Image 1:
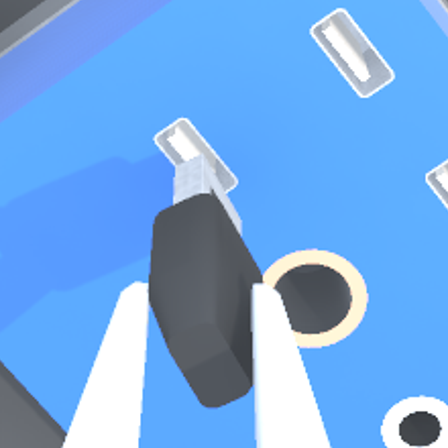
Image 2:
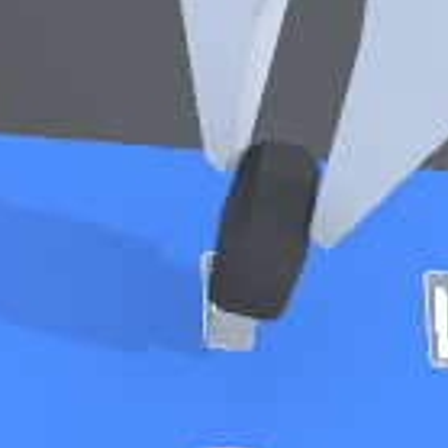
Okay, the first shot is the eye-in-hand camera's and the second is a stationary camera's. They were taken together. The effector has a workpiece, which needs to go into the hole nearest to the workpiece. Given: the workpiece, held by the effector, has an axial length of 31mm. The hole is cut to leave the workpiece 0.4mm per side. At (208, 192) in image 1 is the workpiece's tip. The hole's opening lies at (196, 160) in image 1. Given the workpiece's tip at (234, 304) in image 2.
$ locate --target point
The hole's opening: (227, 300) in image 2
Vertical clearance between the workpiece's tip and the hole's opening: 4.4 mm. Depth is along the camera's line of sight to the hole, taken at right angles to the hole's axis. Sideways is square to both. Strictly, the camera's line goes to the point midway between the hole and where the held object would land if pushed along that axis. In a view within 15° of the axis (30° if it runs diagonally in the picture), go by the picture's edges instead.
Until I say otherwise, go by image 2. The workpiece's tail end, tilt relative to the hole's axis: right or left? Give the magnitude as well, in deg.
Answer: Right, 1°
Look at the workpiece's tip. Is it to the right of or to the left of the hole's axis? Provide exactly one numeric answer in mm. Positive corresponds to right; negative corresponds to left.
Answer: 1.0
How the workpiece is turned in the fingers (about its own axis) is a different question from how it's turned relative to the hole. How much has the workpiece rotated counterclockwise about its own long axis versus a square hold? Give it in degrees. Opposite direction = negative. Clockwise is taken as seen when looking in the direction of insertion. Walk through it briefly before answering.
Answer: Across its tip, its midline runs from (216, 300) to (252, 309)
Square in the fingers, that would run from (219, 293) to (249, 316)
So it's rolled about 28° counterclockwise
Answer: 28
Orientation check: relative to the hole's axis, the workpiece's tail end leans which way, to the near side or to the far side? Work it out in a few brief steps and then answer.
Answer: If it were straight, the workpiece would be seen about 31° from end-on
It's seen about 29° from end-on
Its tail end leans 31 - 29 = 2° to the near side, so its tip points to the far side
Answer: Near side
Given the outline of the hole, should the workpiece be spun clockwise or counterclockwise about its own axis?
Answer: Counterclockwise
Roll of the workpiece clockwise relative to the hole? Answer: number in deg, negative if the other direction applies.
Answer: 10
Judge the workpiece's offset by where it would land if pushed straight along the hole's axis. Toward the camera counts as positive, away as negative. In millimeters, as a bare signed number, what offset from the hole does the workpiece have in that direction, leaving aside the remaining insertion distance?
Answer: 2.7
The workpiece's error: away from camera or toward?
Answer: Toward the camera.
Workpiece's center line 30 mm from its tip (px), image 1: (209, 356)
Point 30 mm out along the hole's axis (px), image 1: (188, 305)
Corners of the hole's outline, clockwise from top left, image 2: (204, 254), (246, 257), (250, 348), (207, 344)
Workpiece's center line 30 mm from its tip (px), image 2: (281, 187)
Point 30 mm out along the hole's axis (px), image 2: (272, 178)
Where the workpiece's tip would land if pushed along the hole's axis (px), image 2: (228, 321)
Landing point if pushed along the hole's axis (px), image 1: (208, 175)
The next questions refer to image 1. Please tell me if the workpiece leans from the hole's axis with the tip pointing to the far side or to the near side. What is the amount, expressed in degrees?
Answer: Near side, 1°
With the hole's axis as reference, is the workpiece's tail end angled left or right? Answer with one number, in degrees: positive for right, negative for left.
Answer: 1
